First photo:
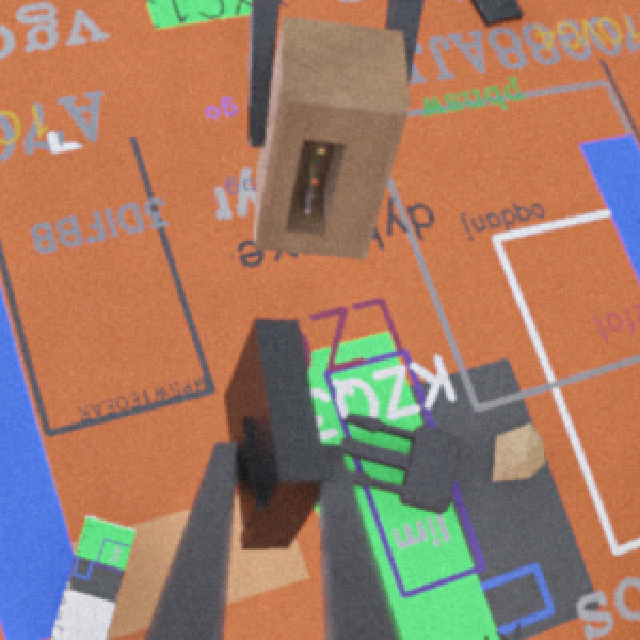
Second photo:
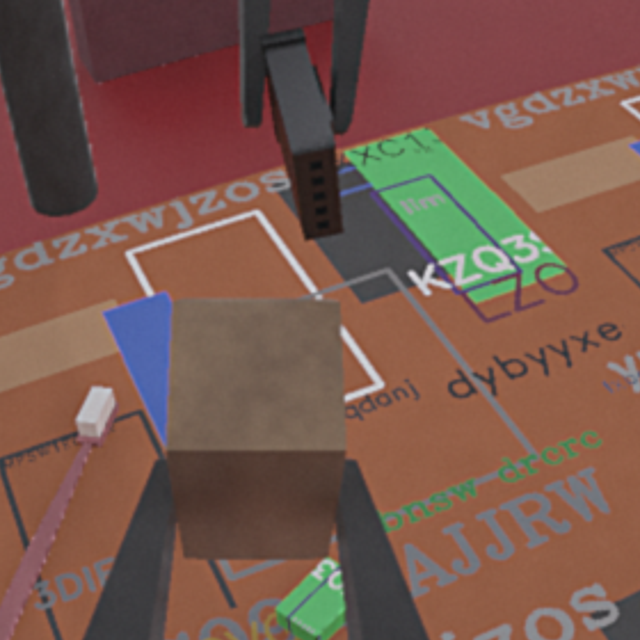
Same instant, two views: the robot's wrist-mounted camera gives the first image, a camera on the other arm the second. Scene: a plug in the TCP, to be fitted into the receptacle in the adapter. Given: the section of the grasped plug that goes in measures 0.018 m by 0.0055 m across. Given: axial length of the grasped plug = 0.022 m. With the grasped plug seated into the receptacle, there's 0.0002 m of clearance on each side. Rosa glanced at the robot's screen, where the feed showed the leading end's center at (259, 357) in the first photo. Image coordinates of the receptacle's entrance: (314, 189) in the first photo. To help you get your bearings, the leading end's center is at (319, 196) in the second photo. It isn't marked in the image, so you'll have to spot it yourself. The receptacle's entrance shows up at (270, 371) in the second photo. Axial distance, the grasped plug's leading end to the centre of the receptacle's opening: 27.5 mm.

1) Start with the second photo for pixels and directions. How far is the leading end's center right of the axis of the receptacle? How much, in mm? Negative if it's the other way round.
6.5

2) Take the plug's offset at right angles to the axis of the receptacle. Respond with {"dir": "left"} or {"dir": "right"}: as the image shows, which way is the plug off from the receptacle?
{"dir": "right"}

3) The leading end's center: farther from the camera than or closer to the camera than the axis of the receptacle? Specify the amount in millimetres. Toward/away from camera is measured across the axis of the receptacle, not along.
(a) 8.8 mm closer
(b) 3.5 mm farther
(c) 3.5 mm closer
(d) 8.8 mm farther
b

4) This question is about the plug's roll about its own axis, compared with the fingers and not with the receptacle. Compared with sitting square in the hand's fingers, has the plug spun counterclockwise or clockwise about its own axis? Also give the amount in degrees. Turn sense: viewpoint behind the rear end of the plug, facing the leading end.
14 degrees clockwise

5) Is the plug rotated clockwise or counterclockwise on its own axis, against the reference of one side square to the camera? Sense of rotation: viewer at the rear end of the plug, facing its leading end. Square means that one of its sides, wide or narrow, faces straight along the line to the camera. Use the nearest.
counterclockwise

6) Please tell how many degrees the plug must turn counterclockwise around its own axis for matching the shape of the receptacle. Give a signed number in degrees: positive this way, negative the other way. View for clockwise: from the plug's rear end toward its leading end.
6

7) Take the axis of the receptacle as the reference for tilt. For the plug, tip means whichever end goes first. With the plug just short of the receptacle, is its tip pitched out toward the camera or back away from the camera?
Out toward the camera

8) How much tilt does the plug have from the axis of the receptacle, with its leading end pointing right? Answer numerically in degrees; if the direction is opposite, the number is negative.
10

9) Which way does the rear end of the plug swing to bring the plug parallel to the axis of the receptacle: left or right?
right
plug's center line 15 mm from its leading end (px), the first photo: (276, 464)
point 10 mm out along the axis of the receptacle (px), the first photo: (314, 242)
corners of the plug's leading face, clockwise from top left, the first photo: (254, 316), (298, 317), (263, 394), (223, 394)
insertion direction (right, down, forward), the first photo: [0.00, -0.80, 0.60]
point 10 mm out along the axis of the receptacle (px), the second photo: (269, 297)
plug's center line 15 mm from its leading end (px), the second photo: (297, 115)
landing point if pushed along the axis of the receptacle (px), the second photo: (326, 385)
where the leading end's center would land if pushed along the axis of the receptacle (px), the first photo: (264, 200)

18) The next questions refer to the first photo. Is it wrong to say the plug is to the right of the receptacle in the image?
Yes

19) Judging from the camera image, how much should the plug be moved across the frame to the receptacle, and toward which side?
7.0 mm toward the right
